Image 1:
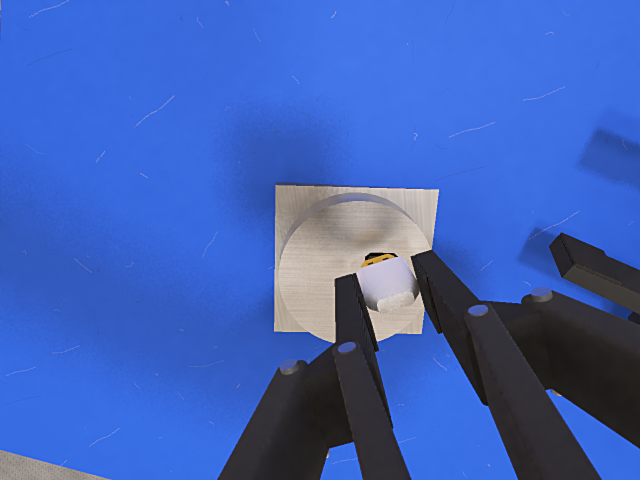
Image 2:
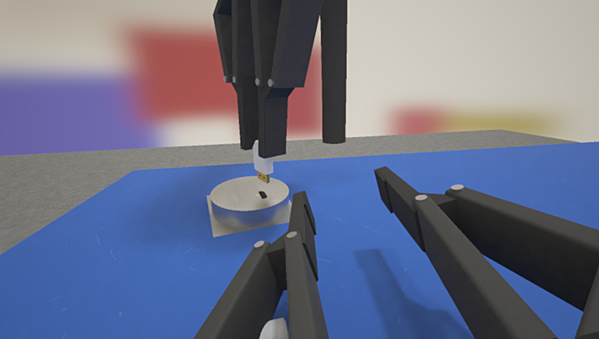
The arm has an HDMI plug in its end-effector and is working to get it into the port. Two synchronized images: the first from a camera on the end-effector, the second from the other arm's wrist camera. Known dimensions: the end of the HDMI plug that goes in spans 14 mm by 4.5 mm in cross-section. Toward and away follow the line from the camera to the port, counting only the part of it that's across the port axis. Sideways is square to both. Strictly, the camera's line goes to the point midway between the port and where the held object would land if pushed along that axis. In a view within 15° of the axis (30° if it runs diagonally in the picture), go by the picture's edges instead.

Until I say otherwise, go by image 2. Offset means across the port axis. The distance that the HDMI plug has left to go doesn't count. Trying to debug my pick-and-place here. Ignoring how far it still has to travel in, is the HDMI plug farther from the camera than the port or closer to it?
Farther

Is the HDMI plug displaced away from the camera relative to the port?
Yes

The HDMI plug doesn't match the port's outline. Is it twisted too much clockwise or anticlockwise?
anticlockwise

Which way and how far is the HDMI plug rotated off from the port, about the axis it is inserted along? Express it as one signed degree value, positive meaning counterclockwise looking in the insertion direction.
+19.7°

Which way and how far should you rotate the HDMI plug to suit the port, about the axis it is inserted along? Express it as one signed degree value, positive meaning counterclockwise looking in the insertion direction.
-19.7°

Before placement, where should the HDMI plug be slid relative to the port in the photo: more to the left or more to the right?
It should be slid more to the left.

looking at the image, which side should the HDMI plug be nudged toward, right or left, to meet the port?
left

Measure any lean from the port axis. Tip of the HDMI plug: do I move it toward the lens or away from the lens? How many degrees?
Toward the lens, 2.4°
